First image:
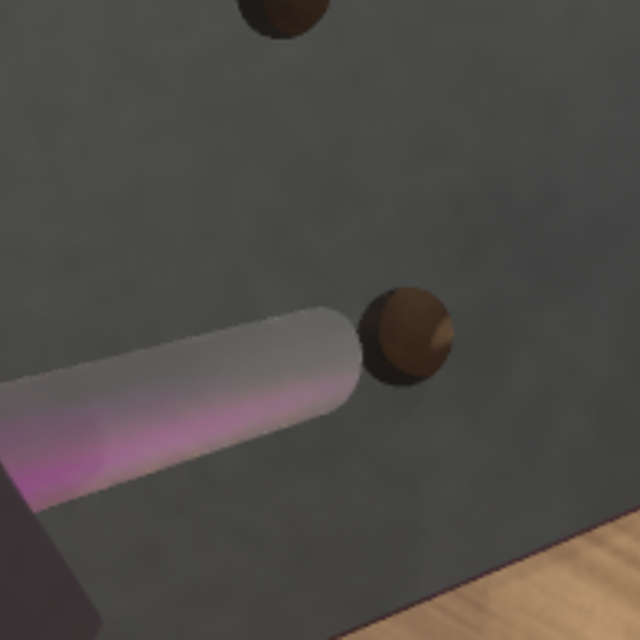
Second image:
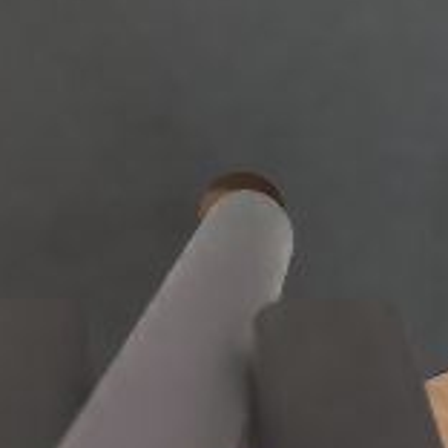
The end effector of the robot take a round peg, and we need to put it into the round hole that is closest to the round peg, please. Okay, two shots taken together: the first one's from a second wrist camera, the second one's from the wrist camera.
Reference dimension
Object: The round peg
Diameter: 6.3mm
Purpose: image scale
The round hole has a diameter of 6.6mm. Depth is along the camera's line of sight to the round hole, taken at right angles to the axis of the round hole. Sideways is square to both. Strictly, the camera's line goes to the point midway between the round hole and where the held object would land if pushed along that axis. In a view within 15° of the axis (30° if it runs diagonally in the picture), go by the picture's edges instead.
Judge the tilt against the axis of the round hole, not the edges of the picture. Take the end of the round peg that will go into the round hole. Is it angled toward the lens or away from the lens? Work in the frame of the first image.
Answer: Toward the lens
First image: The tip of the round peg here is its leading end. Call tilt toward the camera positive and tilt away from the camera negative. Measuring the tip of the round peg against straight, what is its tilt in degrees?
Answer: +9°
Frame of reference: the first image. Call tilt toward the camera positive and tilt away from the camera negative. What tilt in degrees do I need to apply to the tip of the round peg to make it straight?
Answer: -9°
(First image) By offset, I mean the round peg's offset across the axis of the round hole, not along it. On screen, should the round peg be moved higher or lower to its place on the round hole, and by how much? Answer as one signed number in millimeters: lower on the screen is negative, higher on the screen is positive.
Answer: -1 mm
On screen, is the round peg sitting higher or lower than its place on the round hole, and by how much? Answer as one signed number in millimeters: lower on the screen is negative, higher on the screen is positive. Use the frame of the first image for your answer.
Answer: +1 mm
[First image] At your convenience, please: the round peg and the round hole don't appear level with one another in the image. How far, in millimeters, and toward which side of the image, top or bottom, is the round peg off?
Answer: Toward the top, 1 mm
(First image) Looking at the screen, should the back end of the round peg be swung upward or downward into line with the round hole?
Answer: downward
